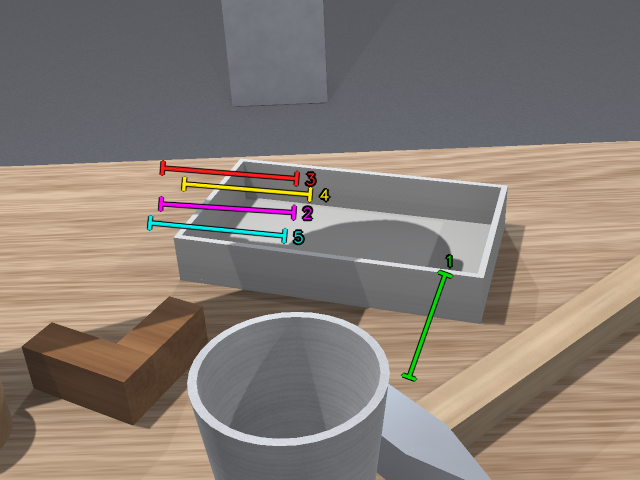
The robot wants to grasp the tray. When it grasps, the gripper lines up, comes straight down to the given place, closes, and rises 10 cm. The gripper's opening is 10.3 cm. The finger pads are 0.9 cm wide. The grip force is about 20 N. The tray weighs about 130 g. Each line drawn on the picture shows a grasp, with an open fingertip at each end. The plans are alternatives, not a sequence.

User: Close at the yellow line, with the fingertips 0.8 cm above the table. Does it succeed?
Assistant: No.

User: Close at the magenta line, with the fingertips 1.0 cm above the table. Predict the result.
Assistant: It's held firmly, and lifts cleanly.

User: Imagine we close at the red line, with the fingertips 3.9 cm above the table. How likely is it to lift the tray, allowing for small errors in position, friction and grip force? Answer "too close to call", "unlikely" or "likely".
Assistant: unlikely
